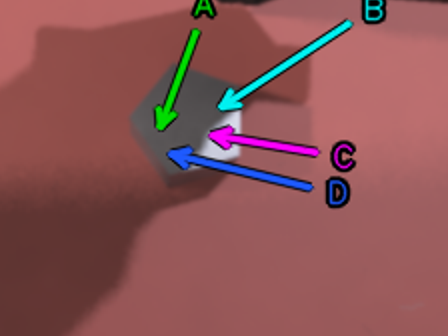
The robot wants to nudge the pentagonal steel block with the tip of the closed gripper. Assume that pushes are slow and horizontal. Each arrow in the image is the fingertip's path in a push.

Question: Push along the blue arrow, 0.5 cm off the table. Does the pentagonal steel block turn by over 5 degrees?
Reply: Yes.
